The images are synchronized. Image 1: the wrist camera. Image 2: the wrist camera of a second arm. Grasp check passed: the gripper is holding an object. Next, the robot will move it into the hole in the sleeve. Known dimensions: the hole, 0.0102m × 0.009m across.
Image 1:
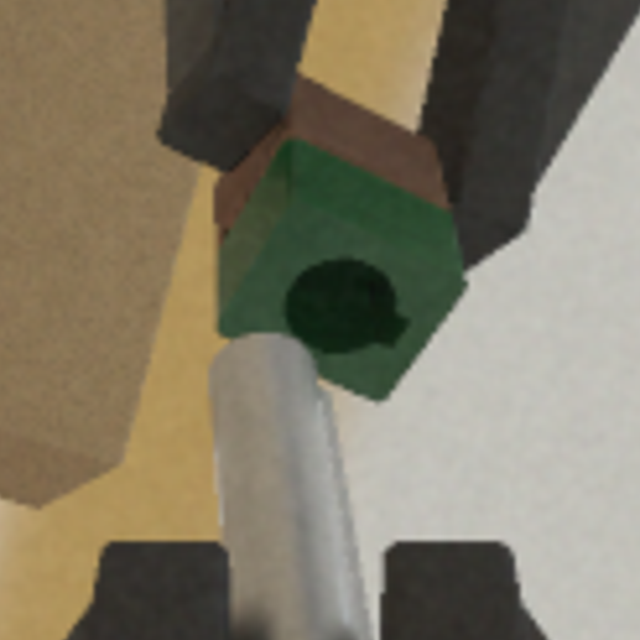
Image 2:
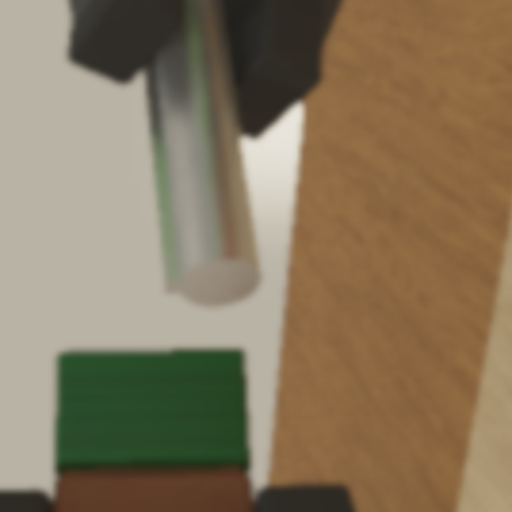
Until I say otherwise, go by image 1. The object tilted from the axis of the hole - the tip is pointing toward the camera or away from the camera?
Toward
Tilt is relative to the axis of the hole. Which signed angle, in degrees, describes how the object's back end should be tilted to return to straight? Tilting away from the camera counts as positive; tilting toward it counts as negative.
-3°
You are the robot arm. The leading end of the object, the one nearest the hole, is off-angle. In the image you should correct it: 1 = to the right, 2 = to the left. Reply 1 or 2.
1
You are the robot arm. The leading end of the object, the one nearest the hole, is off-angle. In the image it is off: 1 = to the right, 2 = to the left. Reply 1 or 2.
2
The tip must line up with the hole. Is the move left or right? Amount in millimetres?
6 mm right
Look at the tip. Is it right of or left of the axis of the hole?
Left
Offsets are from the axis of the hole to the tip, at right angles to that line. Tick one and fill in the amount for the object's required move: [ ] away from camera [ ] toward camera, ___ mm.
Away from camera, 2 mm
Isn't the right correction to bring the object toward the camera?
No
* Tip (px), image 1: x=262, y=376
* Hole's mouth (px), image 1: x=340, y=307
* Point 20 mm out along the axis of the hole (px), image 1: x=359, y=468
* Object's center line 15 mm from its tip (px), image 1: x=279, y=520
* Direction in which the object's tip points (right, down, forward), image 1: [-0.08, -0.71, 0.70]
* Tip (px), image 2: x=219, y=284
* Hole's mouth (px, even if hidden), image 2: x=151, y=387
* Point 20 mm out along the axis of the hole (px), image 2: x=148, y=203
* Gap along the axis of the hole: 12 mm
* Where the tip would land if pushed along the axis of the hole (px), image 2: x=224, y=393
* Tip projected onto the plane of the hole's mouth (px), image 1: x=258, y=288
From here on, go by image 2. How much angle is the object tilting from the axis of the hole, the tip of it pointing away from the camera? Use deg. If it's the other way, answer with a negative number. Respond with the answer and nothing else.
-1
